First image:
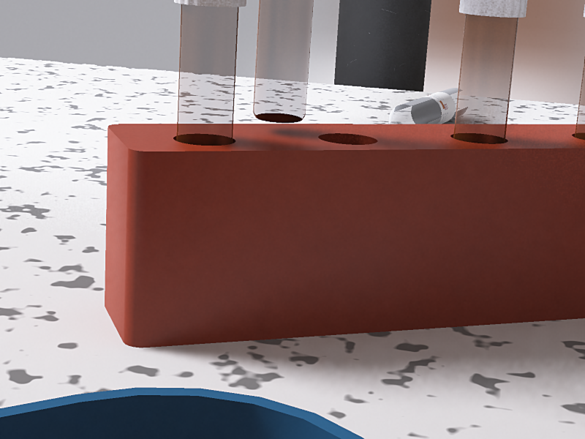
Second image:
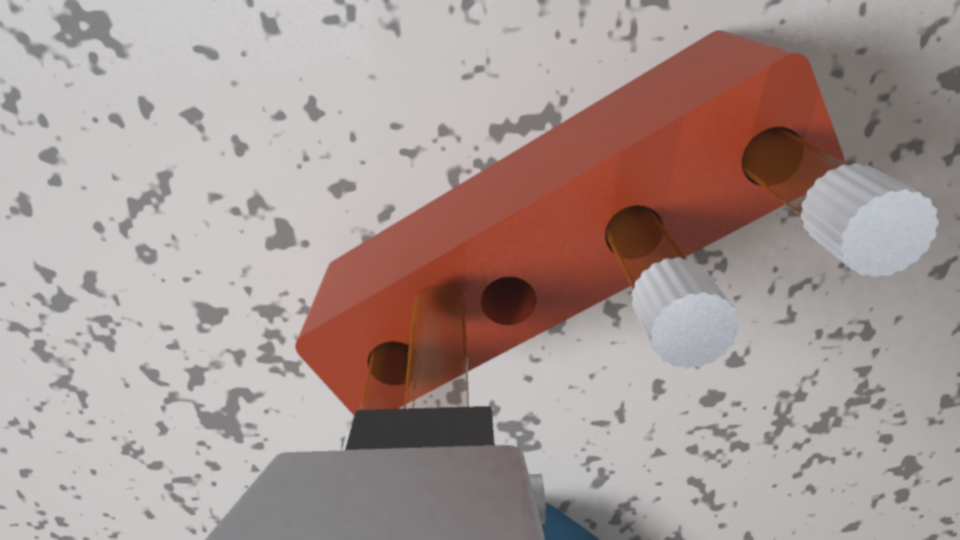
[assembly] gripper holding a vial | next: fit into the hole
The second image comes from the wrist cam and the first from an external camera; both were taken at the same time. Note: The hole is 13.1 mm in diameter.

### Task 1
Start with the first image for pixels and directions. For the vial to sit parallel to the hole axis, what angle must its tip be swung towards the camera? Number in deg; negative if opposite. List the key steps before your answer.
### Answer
If it were straight, the vial would be seen about 80° from end-on
It's seen about 78° from end-on
Its tail end leans 80 - 78 = 2° closer to the camera, so its tip points farther from the camera
So: 2
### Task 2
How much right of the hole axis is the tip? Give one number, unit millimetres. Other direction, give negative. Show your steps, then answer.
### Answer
Tip at [278, 117], hole at [347, 138]
Gap along the axis ≈ 3.0 mm
Pushed straight in, it lands at [278, 131]
Its miss has a component of 70.2 px left
Scale that way ≈ 4.52 px/mm
Offset = 70.2 / 4.52 = 15.5 mm
So: -15.5
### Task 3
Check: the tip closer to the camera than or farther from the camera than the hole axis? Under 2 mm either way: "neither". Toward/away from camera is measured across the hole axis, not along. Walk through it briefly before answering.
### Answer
The first image: tip at [278, 117], hole at [347, 138]
The second image: tip at [439, 304], hole at [508, 301]
Let g be the gap along the axis, d the offset away from the first image's camera, and s the offset to the right in the first image
s ≈ -15.5 mm
In the first image it looks 3.6 mm out along the axis: 0.98 g + 0.18 d + 0.01 s = 3.6
In the second image it looks -1.4 mm out along the axis: 0.5 g - 0.87 d - 0.05 s = -1.4
Solving: g = 3.1 mm, d = 4.3 mm
So: farther
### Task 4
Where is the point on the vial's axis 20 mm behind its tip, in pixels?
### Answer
[284, 27]
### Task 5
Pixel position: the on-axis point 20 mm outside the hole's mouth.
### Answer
[354, 47]
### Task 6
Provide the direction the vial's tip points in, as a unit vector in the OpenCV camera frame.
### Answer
[-0.07, 0.95, 0.29]
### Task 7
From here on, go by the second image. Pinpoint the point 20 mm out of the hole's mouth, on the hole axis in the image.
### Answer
[515, 349]
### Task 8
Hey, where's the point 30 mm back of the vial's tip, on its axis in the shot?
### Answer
[437, 389]
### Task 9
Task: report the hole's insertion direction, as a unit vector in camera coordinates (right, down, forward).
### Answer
[-0.03, -0.45, 0.89]
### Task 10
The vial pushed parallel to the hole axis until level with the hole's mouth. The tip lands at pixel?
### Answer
[439, 298]
